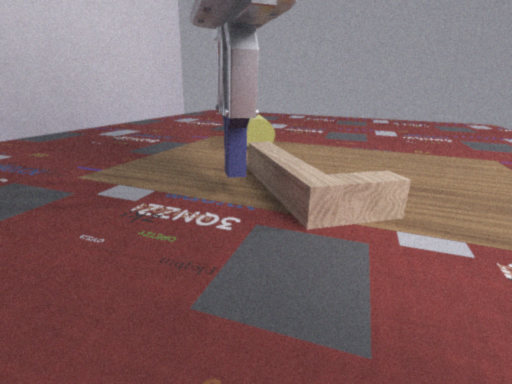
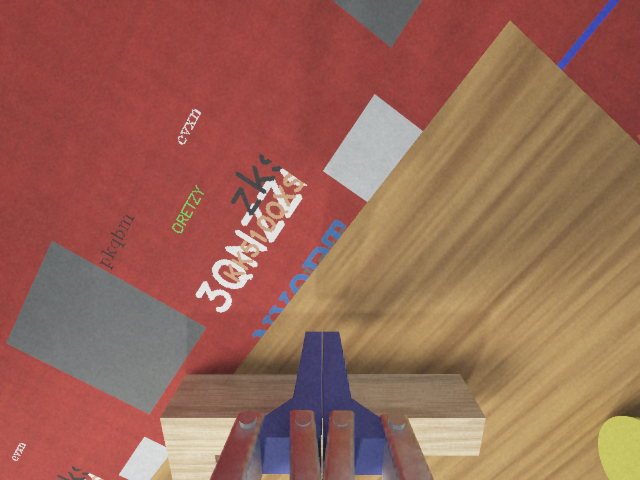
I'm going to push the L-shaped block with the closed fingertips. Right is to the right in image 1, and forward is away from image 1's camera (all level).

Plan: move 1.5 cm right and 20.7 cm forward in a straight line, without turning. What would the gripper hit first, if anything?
The L-shaped block
